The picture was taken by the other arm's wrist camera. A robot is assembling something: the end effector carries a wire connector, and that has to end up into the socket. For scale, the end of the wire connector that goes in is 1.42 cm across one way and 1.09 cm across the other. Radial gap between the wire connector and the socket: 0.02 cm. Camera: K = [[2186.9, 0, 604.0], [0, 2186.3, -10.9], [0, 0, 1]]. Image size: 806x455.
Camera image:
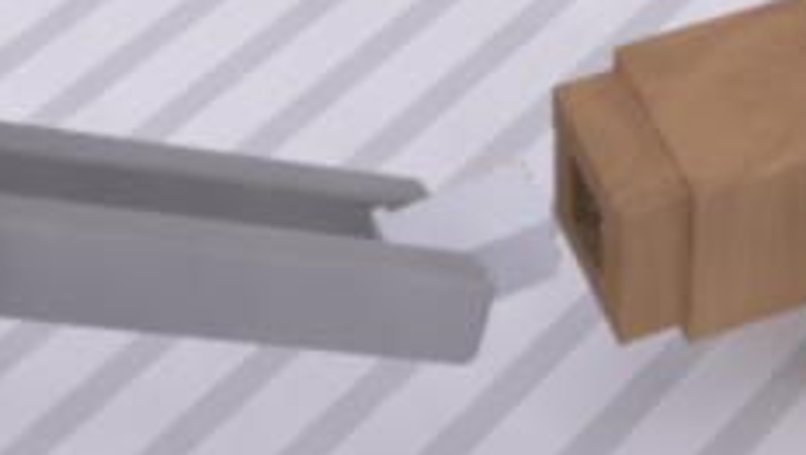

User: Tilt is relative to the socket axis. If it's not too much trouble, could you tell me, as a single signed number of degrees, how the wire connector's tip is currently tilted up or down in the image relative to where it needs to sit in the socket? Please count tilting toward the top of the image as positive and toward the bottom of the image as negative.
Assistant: +5°
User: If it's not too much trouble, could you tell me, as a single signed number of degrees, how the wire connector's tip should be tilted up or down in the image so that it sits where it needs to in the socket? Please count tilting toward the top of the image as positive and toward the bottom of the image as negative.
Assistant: -5°
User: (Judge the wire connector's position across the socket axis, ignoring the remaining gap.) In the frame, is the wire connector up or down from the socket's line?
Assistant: It's up from the line in the frame.
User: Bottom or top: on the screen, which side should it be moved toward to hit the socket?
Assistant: bottom
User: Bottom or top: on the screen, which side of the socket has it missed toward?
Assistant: top
